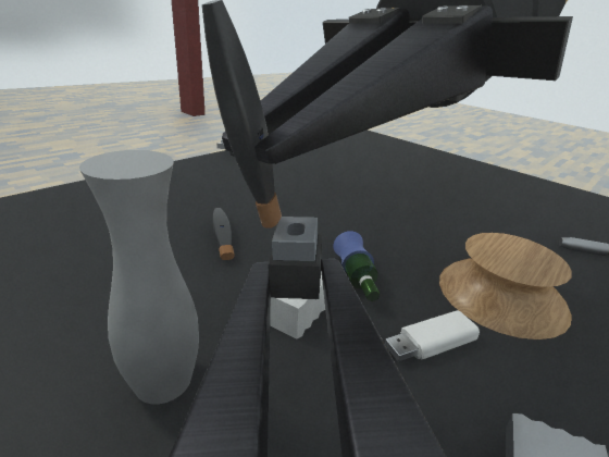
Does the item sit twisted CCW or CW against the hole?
It sits twisted 16° CW.

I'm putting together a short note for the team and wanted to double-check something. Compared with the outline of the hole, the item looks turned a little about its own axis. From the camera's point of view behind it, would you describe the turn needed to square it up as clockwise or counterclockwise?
Counterclockwise

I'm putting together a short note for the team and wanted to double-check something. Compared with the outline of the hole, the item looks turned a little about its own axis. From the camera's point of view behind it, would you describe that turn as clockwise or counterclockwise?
Clockwise

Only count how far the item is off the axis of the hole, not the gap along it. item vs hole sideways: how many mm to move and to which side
8.4 mm, right

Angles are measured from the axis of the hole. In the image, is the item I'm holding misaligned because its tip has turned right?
Yes

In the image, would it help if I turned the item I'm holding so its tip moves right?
No

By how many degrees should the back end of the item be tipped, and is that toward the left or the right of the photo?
9°, toward the right.

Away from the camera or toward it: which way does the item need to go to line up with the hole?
toward

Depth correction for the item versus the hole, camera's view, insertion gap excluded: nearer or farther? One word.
nearer

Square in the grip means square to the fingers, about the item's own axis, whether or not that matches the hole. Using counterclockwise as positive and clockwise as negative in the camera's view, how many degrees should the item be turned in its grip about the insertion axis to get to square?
-22°

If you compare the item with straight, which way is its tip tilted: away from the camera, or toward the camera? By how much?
Away from the camera, 8 degrees
